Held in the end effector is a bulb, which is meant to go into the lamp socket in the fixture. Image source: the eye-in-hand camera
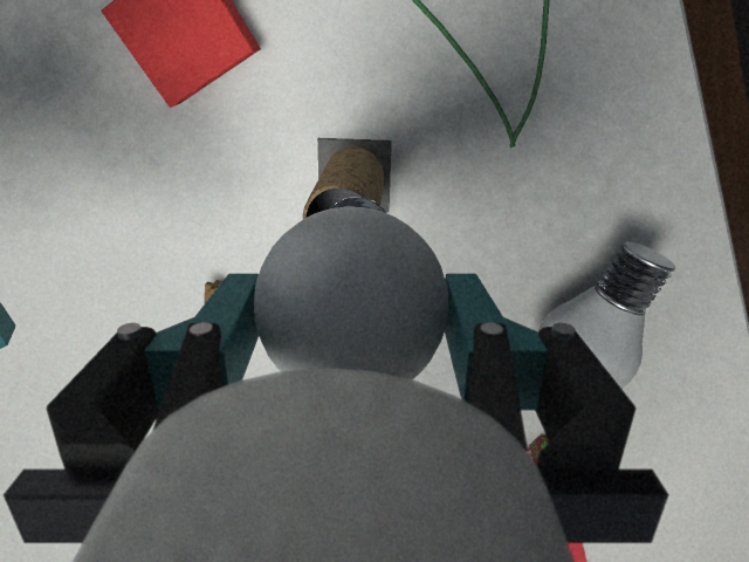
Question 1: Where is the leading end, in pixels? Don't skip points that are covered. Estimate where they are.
(356, 229)
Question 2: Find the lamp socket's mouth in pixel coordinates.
(339, 221)
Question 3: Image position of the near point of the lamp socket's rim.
(348, 189)
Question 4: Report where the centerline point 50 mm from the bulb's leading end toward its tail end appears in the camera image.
(352, 291)
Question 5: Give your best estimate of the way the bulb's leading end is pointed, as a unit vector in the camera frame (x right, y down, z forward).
[0.00, -0.44, 0.90]
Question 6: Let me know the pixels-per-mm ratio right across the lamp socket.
2.6
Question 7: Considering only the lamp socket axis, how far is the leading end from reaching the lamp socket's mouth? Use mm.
14.3 mm
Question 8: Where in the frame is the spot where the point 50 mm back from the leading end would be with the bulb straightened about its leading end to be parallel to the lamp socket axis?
(340, 297)
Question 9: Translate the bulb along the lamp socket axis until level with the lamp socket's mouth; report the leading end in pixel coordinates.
(360, 215)
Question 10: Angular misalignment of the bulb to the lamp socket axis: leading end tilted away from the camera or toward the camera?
Away
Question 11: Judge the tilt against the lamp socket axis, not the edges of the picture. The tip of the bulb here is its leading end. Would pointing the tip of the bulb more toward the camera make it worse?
No
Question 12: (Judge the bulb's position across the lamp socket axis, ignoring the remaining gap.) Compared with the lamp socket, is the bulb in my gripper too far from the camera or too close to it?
It's too close to the camera.
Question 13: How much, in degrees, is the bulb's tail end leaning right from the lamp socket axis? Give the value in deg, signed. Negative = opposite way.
3.1
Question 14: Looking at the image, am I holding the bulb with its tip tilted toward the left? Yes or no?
Yes
